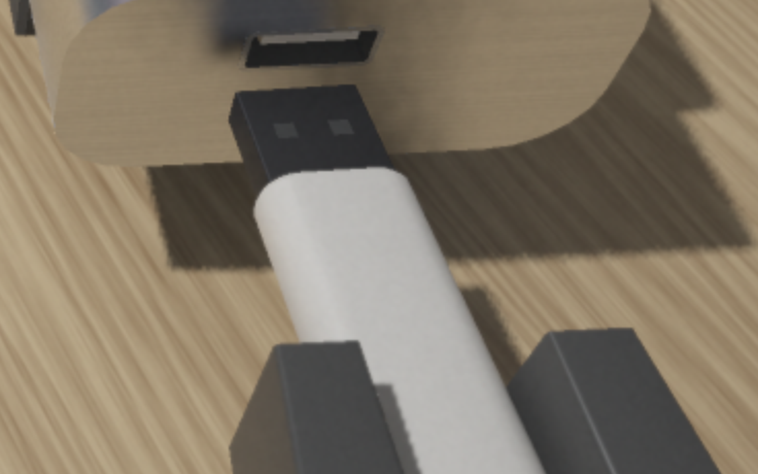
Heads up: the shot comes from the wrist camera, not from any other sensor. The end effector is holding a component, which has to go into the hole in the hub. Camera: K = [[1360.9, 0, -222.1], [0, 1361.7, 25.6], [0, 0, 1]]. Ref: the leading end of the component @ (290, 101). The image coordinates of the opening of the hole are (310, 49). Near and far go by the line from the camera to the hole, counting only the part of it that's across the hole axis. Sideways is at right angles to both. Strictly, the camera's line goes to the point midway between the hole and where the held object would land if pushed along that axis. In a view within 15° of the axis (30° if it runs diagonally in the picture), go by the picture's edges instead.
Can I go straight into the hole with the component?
Not yet. Tilt the component's back end 2° left and 4° farther from the camera, pivoting on its tip. Move the component 3.4 mm right and 2.4 mm closer to the camera. Then push it straight in.

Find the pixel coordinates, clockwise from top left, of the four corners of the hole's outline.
(253, 36), (379, 29), (366, 61), (243, 67)

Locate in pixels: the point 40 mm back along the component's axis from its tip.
(443, 471)

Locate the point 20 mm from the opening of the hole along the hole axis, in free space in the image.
(372, 216)

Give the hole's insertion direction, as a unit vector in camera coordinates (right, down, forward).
[-0.02, -0.75, 0.67]

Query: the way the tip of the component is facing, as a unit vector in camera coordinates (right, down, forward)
[-0.03, -0.69, 0.72]

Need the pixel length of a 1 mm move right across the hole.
10.6

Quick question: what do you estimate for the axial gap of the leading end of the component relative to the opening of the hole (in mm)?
3.7 mm

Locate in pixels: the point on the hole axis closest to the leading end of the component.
(320, 77)

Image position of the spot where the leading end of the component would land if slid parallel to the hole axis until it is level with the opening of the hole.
(280, 73)
